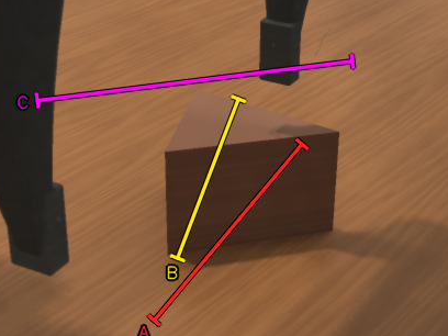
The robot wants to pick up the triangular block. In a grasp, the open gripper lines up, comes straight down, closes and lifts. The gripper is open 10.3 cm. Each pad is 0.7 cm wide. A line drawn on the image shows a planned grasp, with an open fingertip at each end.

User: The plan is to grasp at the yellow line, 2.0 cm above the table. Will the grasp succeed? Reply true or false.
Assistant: true
